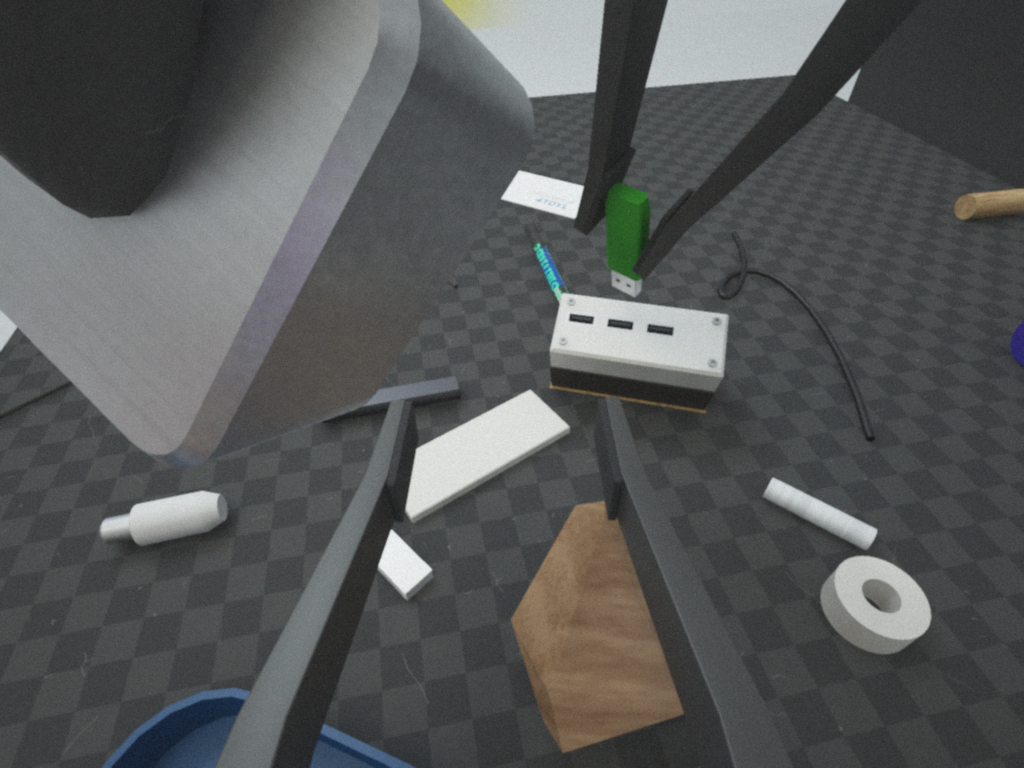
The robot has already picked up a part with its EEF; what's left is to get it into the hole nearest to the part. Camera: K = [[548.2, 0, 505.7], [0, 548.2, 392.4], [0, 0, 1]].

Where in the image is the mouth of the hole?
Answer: [620, 324]
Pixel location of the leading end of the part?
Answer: [626, 288]
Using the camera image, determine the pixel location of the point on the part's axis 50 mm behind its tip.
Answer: [628, 195]
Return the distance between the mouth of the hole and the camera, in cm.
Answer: 27.0 cm
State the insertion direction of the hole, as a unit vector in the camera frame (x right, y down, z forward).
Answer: [0.11, 0.38, 0.92]
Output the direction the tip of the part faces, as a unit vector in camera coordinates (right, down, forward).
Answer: [0.18, 0.48, 0.86]
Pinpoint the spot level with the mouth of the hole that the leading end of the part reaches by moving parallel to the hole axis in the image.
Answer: [620, 324]
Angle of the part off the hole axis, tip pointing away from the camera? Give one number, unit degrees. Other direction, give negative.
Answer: -5
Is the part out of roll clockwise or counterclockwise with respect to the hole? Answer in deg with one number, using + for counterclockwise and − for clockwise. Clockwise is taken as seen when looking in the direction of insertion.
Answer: -27
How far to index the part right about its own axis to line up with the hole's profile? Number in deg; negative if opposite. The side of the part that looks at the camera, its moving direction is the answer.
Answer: 27
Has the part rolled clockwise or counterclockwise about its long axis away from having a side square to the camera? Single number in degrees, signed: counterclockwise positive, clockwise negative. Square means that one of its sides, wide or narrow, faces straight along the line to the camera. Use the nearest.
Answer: -34
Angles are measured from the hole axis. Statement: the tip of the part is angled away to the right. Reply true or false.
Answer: true
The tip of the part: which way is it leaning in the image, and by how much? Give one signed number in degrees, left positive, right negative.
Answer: -5°
